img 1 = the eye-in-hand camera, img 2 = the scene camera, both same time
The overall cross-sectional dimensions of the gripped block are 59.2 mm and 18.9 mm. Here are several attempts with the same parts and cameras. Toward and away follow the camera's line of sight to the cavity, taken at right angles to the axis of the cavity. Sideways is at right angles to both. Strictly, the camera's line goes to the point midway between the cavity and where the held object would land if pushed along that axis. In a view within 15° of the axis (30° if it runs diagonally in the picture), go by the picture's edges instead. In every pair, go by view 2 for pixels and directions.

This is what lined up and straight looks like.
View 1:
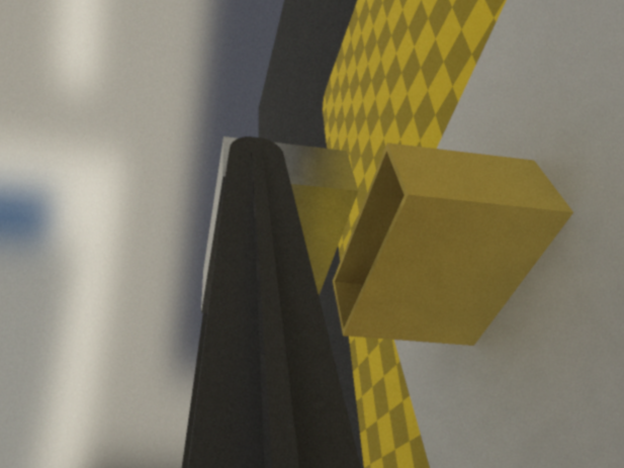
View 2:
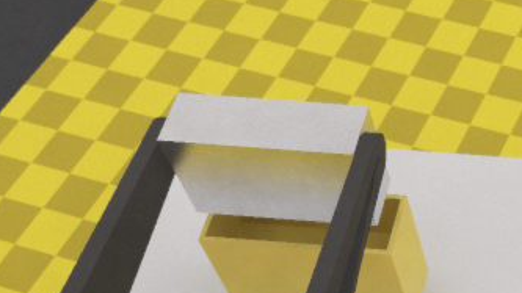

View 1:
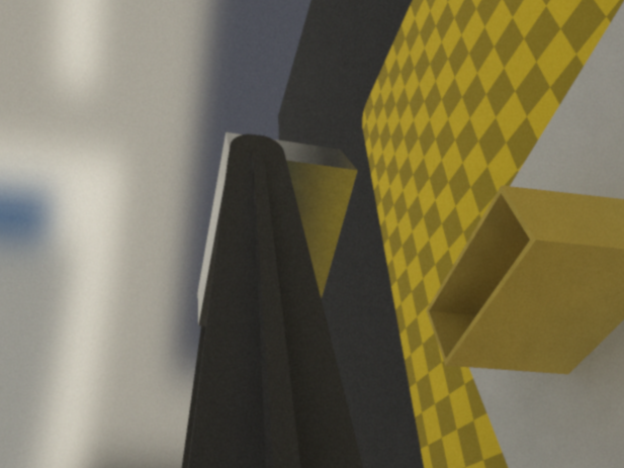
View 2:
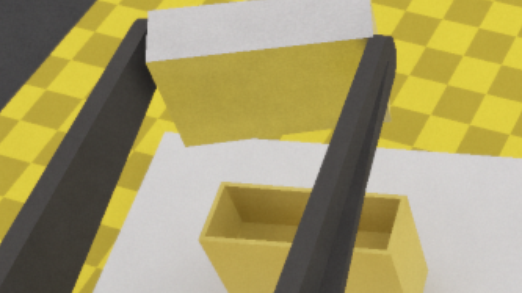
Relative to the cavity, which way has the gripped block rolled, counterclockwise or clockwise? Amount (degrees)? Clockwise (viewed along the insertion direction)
counterclockwise, 17.0 degrees

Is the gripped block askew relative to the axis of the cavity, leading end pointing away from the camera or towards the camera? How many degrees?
away, 2.3 degrees

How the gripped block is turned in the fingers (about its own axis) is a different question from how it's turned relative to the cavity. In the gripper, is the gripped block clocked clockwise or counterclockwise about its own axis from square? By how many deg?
counterclockwise, 17.0 degrees

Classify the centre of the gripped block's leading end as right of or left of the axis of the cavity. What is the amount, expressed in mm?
right, 8.1 mm
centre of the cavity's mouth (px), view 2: (304, 217)

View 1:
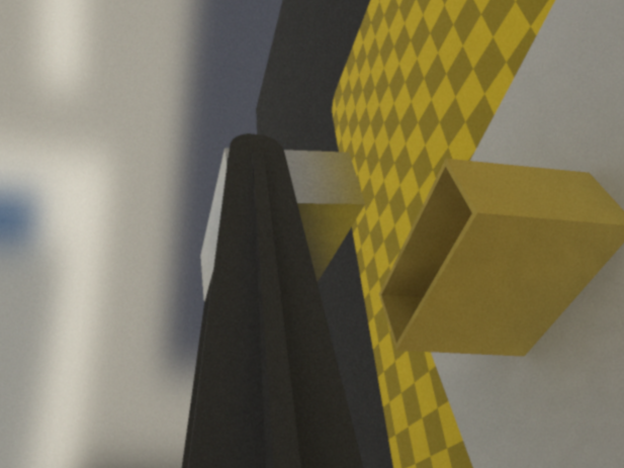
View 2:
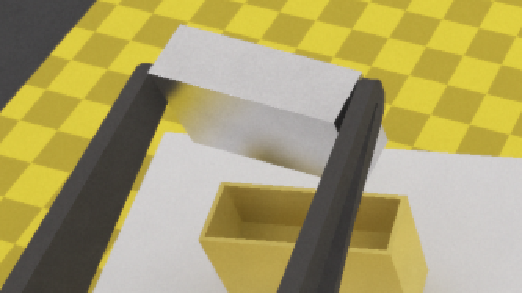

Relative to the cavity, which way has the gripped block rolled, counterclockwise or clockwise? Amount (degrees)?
clockwise, 12.3 degrees

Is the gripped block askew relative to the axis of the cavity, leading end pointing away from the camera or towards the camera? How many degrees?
away, 5.1 degrees

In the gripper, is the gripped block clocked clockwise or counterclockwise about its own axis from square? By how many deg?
clockwise, 12.3 degrees

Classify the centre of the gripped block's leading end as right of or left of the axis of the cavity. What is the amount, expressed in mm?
right, 5.1 mm
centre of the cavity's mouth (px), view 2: (304, 217)

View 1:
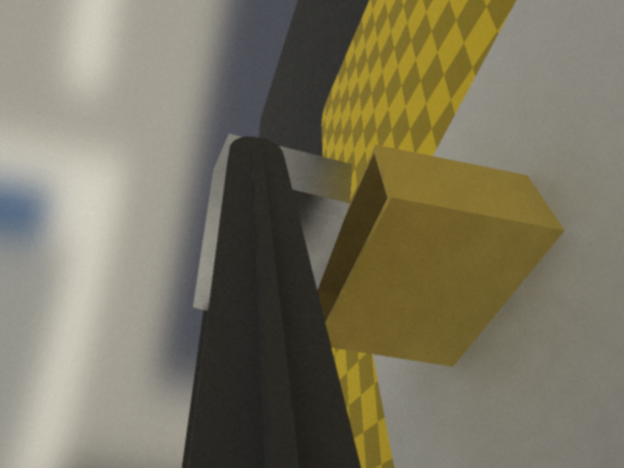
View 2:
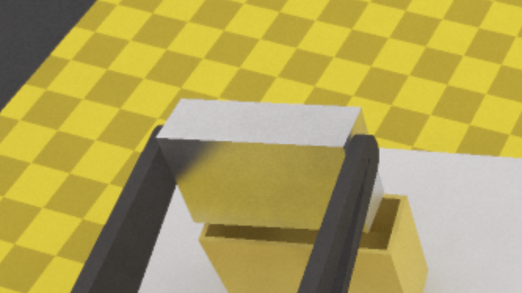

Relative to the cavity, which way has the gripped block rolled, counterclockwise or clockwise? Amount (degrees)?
clockwise, 1.0 degrees

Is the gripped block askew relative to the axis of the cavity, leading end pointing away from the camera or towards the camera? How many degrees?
towards, 9.7 degrees

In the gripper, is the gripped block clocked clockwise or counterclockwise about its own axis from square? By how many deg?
counterclockwise, 0.4 degrees

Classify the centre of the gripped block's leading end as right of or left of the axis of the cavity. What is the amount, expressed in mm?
left, 2.8 mm
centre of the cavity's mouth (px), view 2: (304, 217)
